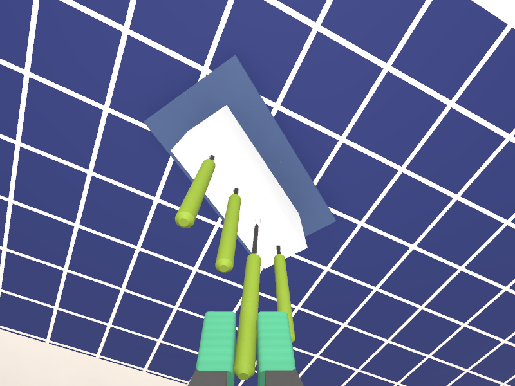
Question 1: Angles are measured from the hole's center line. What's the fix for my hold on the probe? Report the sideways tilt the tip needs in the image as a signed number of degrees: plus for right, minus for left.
-2°
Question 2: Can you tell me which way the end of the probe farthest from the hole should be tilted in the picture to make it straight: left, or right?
Right
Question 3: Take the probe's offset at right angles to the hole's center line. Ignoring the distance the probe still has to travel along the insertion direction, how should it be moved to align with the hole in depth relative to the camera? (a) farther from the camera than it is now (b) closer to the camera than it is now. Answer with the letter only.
a
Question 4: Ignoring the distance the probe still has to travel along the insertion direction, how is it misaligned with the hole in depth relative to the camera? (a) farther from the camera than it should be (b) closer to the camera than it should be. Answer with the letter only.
b
